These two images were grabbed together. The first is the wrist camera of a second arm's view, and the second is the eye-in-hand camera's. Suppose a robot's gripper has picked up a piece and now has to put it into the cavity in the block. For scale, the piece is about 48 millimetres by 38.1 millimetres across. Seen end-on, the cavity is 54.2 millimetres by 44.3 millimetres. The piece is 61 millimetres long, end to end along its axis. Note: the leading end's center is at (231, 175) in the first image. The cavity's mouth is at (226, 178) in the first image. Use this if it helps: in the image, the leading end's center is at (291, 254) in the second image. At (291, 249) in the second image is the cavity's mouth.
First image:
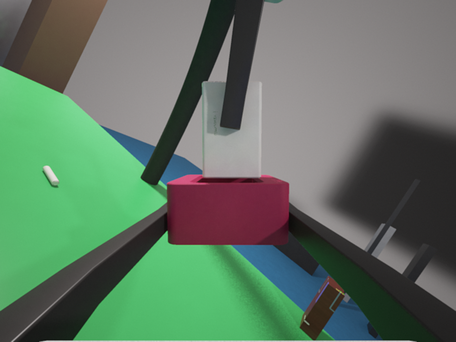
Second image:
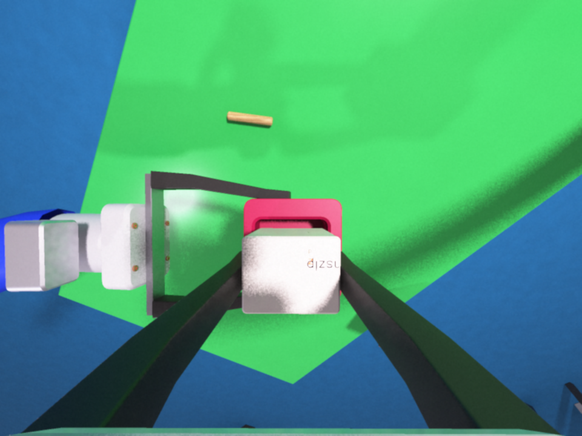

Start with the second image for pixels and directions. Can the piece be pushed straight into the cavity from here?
Not yet. Move the piece 3.2 mm toward the top of the picture. Then push it straight in.
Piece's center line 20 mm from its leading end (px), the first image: (231, 148)
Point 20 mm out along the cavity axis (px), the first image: (226, 152)
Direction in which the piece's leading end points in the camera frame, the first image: [0.00, 1.00, 0.06]
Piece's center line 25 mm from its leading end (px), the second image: (291, 261)
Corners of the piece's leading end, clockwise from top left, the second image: (259, 229), (323, 229), (322, 279), (259, 279)
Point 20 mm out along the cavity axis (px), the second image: (291, 253)
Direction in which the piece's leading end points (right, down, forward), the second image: [0.00, -0.03, 1.00]
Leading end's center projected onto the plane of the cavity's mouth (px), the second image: (291, 253)
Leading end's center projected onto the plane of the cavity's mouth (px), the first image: (231, 178)
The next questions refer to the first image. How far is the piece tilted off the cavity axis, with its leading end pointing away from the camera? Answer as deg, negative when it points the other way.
0.0
